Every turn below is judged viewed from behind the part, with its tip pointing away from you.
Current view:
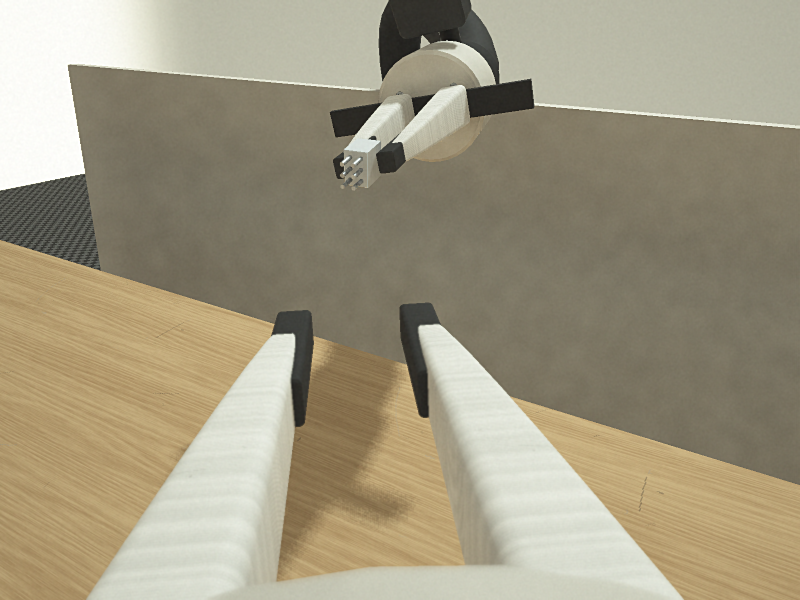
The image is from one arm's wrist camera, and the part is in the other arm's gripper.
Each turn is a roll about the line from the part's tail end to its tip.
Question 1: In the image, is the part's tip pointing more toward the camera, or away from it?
Toward

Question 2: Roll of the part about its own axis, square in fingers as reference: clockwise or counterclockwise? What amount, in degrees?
Counterclockwise, 13°

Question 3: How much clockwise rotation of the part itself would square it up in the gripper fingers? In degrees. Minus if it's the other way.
13
